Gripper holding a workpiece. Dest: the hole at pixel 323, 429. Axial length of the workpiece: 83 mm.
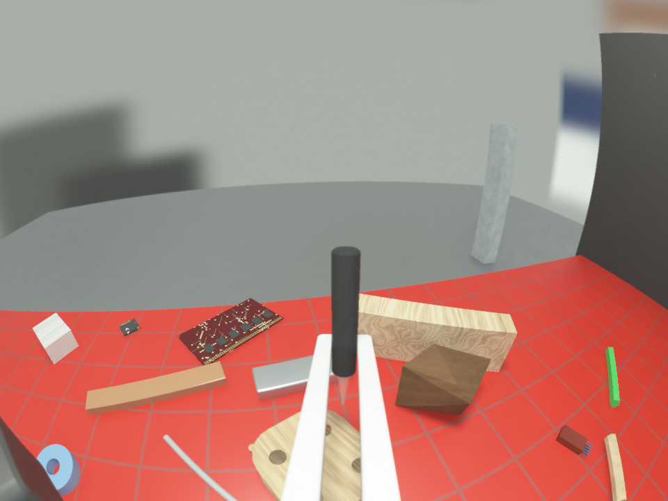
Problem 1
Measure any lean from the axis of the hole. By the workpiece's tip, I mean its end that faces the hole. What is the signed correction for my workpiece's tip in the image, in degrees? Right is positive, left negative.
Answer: -2°

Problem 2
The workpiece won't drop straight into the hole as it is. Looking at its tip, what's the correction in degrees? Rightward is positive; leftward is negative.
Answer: -2°

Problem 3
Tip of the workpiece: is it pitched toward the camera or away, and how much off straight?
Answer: Toward, 9°

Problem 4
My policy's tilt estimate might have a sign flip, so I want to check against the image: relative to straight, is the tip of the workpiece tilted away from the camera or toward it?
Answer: The tip is tilted toward the camera.

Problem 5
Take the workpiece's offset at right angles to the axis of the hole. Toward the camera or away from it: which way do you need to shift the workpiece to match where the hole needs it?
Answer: Toward

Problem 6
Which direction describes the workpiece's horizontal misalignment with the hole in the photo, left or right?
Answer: Right

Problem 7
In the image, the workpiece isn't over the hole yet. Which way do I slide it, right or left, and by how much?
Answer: Left, 10.1 mm

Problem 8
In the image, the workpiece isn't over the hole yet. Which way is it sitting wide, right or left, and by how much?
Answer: Right, 10.1 mm
